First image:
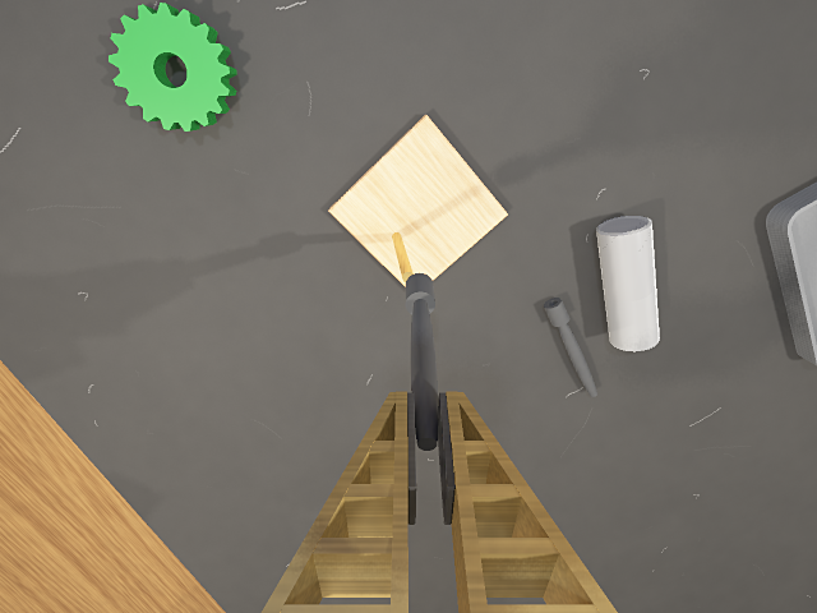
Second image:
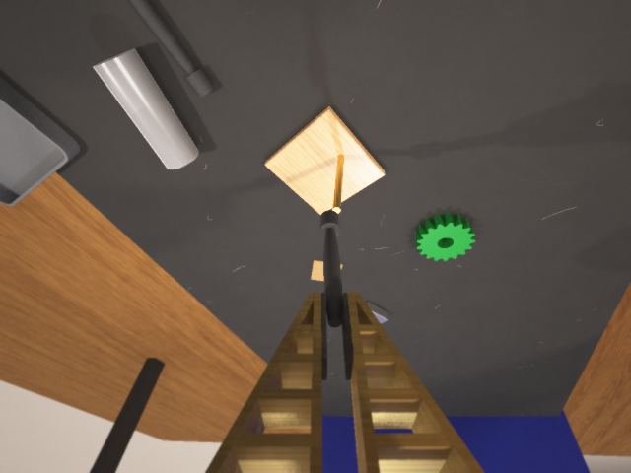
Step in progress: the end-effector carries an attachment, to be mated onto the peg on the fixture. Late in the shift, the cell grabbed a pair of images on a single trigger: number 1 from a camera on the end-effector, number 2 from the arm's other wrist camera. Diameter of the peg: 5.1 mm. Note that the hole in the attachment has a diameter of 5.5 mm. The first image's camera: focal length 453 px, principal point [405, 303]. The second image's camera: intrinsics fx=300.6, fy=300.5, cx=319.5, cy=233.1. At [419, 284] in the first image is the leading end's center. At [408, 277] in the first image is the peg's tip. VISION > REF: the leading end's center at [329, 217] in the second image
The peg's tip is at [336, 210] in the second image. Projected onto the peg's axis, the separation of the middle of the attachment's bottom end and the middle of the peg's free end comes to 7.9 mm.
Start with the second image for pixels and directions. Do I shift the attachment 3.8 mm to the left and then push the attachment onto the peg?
No. That move goes the wrong way. Swing the attachment's back end 5° to the left and 11° away from the viewer, pivoting on its leading end. Shift the attachment 3.8 mm to the right. Then guide it straight on.

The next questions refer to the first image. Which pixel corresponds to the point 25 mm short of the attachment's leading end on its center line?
[421, 321]

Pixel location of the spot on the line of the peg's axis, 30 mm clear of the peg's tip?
[416, 306]

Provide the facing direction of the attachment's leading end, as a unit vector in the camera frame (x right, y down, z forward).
[0.00, -0.56, 0.83]

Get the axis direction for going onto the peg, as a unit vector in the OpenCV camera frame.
[-0.09, -0.40, 0.91]

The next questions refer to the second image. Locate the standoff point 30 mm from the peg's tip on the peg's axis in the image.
[333, 245]

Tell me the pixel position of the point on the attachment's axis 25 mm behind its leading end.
[330, 242]

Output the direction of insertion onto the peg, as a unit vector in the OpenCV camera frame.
[0.09, -0.70, 0.71]

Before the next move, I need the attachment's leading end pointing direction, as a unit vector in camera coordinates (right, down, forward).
[0.00, -0.56, 0.83]

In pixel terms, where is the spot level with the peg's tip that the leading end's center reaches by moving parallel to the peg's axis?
[330, 209]

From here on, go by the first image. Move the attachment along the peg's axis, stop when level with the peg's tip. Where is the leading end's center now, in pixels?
[417, 277]
